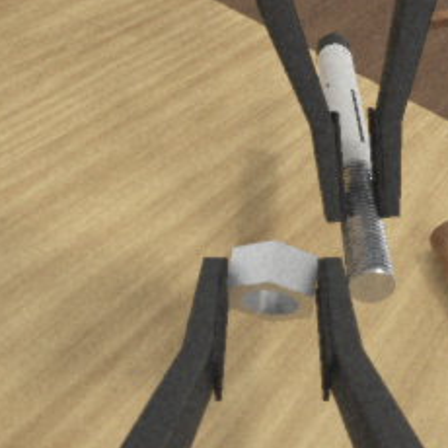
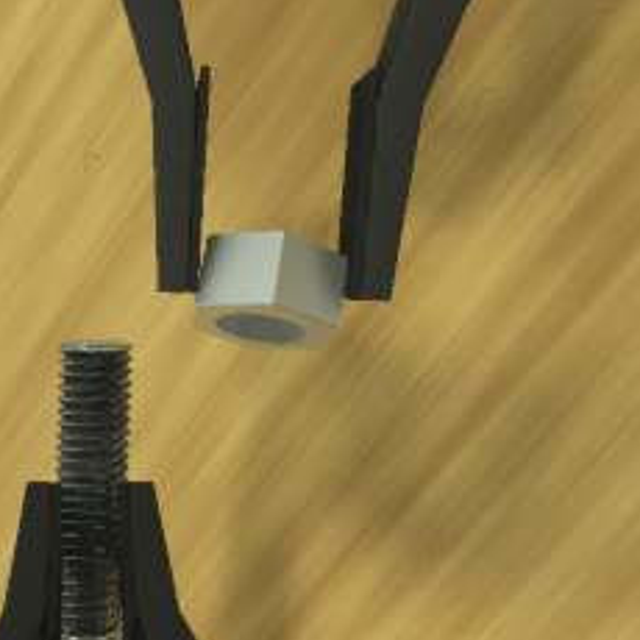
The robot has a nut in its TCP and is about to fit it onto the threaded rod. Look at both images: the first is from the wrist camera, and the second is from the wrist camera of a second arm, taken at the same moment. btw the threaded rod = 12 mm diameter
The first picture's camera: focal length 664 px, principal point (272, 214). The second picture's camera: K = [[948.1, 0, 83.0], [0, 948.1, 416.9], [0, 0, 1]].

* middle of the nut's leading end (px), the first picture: (276, 262)
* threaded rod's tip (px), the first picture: (372, 287)
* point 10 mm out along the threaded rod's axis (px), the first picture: (377, 317)
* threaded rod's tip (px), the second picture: (96, 341)
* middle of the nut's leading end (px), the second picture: (260, 328)
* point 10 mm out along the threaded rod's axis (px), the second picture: (98, 276)
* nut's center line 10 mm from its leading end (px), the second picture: (271, 261)
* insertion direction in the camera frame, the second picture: [-0.04, 0.98, 0.18]
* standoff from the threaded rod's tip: 4 mm
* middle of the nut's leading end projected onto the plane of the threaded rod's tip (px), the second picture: (258, 356)
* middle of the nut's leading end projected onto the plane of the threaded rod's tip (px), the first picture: (276, 251)
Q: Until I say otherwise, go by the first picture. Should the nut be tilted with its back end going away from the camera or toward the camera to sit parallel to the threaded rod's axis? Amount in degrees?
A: toward, 19.8 degrees
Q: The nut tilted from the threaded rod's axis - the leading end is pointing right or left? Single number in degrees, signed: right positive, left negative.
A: 9.5
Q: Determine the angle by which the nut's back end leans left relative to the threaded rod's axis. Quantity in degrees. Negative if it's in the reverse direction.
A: 9.5
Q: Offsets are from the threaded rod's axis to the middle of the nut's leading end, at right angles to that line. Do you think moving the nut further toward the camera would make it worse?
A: Yes
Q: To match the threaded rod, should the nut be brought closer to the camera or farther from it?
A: Farther
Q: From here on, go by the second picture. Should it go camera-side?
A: No.
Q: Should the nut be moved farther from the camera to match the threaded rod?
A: Yes
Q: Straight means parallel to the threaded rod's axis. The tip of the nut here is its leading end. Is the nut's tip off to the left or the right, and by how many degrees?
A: The left, 7.0°
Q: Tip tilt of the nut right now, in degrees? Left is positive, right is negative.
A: +7.0°
